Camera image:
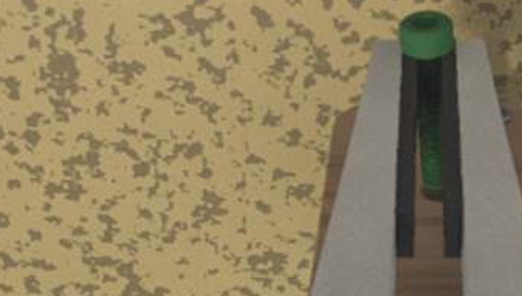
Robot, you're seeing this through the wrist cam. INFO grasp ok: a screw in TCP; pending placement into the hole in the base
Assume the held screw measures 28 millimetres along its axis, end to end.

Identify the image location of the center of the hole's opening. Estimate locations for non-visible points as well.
(439, 188)
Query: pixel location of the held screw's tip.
(437, 179)
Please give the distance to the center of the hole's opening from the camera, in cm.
15.8 cm
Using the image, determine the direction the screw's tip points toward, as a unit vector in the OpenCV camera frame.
[0.07, 0.87, 0.49]
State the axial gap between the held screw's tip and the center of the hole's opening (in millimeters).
1.8 mm
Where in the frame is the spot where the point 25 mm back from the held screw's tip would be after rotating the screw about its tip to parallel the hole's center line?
(437, 38)
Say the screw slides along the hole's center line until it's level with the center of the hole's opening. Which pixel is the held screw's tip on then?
(437, 188)
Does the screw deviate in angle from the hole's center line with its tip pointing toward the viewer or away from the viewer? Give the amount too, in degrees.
0°
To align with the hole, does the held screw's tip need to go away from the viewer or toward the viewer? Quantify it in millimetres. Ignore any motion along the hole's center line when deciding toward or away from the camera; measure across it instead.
0.0 mm
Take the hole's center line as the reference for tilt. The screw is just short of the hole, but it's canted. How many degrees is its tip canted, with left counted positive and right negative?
-4°
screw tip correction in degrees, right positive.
-4
